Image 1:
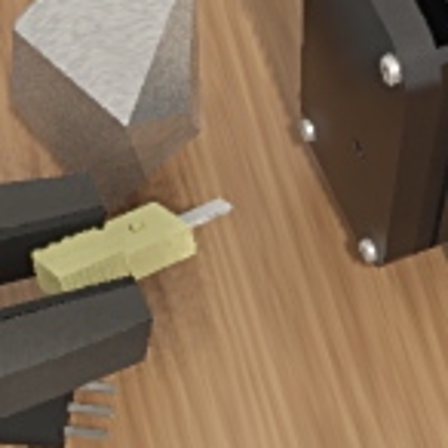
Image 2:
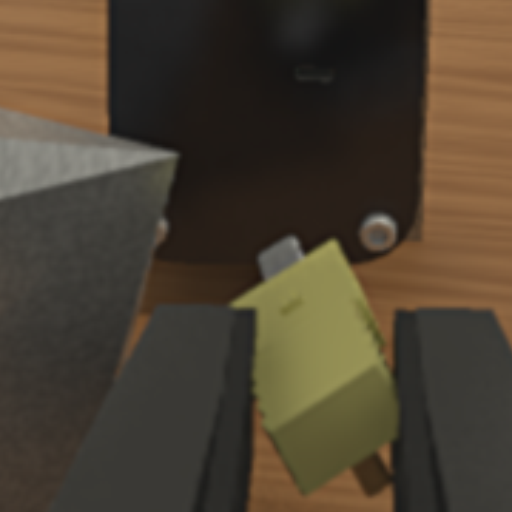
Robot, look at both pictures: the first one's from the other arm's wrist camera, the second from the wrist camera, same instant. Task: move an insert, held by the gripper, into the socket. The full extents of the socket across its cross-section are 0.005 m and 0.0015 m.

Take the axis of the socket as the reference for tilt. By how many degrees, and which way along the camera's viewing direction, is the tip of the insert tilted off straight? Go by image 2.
12° away from the camera

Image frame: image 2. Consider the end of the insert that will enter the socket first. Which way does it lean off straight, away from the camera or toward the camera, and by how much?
Away from the camera, 12°

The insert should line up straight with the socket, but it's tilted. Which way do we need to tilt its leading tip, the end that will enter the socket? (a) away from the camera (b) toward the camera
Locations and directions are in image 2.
b

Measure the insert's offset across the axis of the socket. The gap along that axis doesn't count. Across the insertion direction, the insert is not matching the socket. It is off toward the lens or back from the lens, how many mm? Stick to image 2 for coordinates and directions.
Back from the lens, 9 mm.

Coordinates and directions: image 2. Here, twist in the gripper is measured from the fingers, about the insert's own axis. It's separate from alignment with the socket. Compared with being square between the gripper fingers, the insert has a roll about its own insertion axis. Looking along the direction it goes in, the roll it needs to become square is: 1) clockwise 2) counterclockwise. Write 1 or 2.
1

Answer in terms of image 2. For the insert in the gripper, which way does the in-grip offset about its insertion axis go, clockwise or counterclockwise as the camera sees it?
counterclockwise

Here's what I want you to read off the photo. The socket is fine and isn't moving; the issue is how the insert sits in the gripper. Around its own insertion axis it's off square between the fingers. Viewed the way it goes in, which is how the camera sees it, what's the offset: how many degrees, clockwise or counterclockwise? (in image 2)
29 degrees counterclockwise

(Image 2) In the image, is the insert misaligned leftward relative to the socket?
Yes

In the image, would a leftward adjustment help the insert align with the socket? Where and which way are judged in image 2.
No

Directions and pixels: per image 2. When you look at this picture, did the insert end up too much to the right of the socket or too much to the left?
left

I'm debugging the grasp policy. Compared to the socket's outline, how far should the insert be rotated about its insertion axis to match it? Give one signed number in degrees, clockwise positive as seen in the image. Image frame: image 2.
28°

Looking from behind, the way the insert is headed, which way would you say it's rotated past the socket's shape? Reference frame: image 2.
Counterclockwise.

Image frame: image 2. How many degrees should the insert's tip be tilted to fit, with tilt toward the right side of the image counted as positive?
10°

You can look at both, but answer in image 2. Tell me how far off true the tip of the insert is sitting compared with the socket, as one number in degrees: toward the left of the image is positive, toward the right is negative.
10°

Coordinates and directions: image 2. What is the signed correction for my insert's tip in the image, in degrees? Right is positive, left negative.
10°
